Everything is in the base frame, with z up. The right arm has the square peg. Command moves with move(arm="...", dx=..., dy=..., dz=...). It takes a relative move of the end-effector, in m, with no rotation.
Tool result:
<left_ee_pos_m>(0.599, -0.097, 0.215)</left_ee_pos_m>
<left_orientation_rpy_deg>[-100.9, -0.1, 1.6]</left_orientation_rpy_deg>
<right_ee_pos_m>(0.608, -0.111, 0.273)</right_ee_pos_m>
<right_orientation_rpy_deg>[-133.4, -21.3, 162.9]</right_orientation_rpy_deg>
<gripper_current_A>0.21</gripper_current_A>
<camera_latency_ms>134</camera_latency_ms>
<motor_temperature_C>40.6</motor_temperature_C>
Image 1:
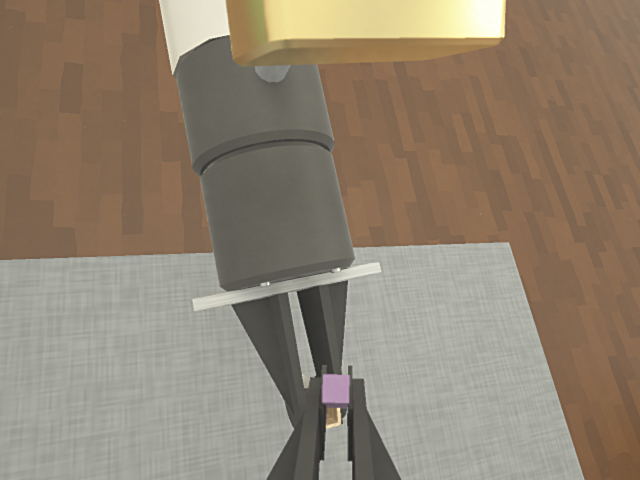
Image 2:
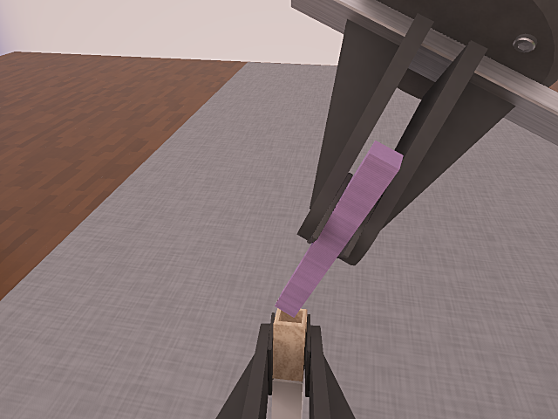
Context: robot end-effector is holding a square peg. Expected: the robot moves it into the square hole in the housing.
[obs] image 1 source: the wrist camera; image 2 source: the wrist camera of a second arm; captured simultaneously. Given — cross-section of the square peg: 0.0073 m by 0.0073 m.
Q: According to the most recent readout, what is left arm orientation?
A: [-100.9, -0.1, 1.6]

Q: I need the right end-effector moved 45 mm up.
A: move(arm="right", dx=0.000, dy=0.000, dz=0.045)
